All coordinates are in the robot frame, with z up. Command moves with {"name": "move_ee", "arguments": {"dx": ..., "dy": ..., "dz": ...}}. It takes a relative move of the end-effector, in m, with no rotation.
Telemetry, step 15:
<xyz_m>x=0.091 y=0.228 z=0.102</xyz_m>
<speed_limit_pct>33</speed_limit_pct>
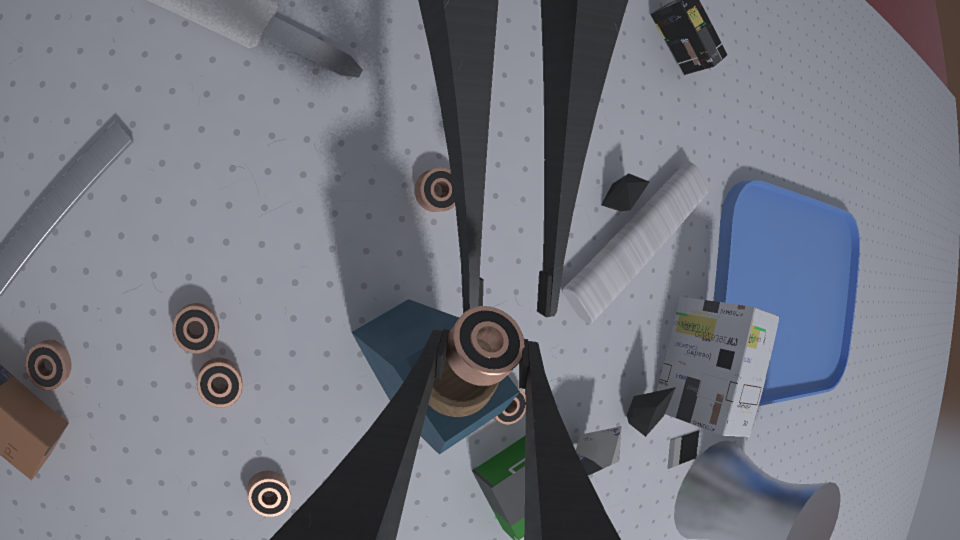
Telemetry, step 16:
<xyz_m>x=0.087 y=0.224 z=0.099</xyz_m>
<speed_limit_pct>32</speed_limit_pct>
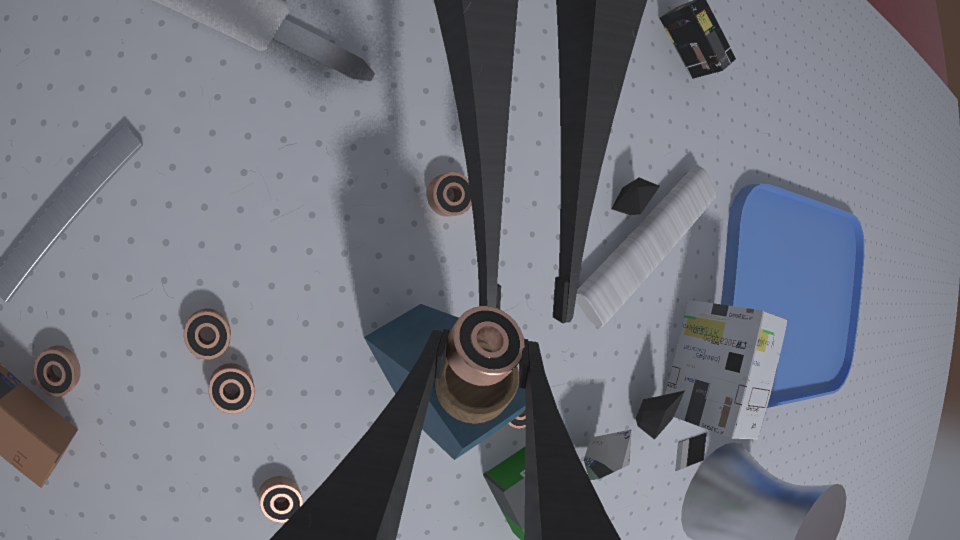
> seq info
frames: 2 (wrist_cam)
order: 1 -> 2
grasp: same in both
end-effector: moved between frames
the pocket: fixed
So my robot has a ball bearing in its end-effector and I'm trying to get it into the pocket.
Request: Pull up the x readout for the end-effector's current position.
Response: 0.087
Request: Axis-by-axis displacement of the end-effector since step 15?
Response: x=-0.004 y=-0.004 z=-0.003
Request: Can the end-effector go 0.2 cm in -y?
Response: {"name": "move_ee", "arguments": {"dx": 0.000, "dy": -0.002, "dz": 0.000}}
